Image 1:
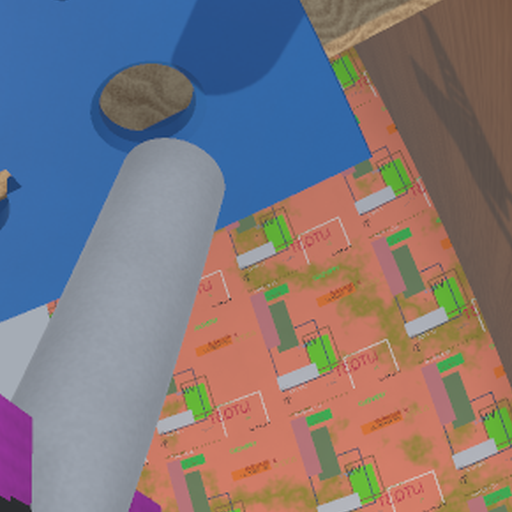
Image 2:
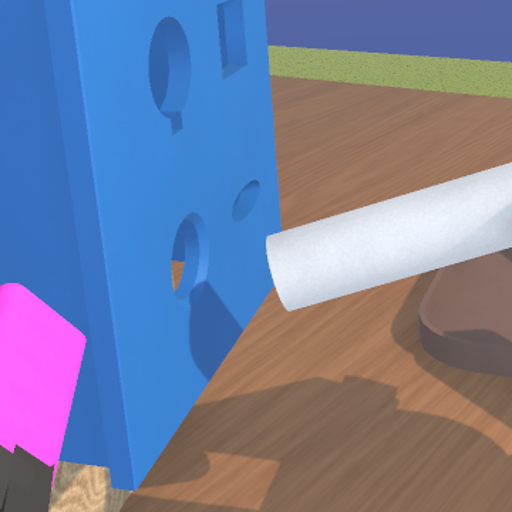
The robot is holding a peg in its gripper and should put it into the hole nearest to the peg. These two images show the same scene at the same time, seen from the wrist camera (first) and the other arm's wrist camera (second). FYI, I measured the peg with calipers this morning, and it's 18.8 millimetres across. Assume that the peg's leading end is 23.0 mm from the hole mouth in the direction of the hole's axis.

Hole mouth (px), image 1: x=148, y=110
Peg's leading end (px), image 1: x=172, y=182
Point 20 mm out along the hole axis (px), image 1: x=160, y=175
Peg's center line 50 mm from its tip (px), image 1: x=86, y=410
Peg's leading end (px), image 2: x=279, y=273
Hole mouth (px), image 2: x=191, y=259
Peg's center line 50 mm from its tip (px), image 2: x=479, y=214
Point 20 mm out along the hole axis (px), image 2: x=267, y=264
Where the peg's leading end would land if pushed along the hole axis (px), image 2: x=191, y=267
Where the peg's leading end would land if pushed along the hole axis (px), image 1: x=158, y=105
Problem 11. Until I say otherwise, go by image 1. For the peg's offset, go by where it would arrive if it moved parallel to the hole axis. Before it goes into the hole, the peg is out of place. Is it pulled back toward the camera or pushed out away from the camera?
Pulled back
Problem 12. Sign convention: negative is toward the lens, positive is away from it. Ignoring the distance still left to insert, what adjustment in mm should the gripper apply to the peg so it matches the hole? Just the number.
1
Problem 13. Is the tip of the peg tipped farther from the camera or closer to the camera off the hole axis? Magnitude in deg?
Farther, 7 degrees
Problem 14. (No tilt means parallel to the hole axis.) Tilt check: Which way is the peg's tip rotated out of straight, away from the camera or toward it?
The tip is rotated 7° away from the camera.
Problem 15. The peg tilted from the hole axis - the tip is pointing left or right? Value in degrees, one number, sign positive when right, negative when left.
19
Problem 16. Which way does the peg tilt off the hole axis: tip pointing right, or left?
Right
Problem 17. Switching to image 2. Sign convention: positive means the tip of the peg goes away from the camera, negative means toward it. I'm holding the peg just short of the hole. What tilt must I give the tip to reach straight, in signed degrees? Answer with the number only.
5
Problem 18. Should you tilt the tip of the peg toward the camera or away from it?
away
